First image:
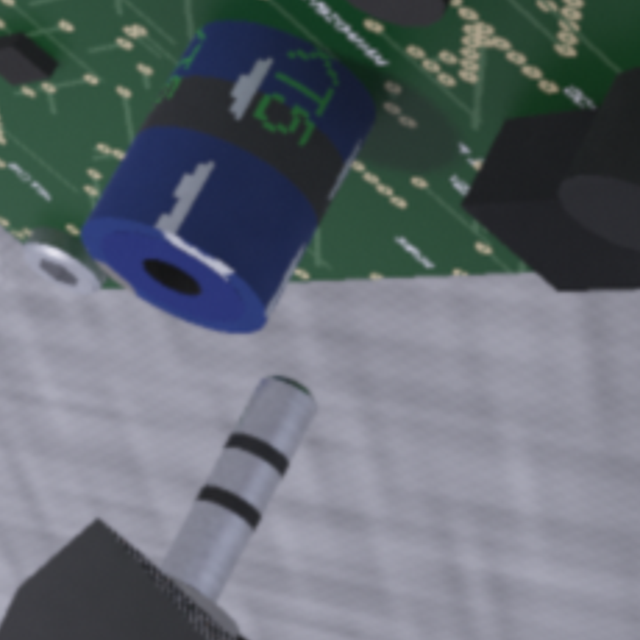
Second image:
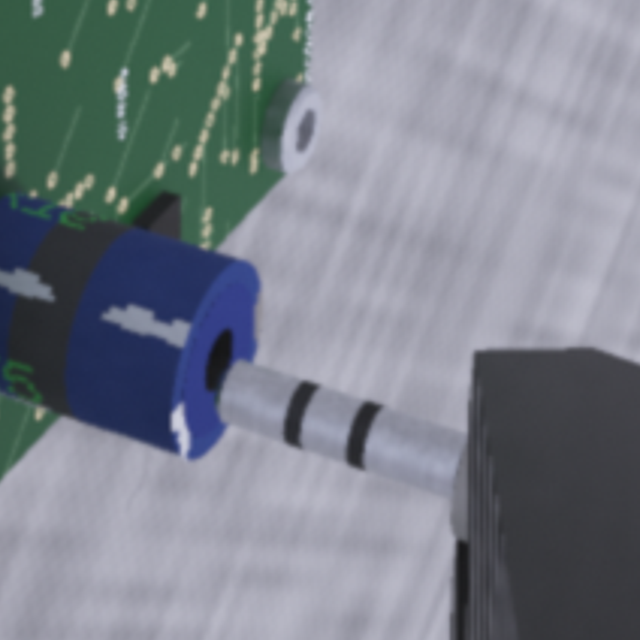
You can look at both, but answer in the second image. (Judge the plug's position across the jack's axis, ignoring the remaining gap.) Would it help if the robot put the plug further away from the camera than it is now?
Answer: Yes
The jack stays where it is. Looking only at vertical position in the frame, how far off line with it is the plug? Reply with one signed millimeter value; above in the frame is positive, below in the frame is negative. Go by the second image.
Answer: -1.4 mm
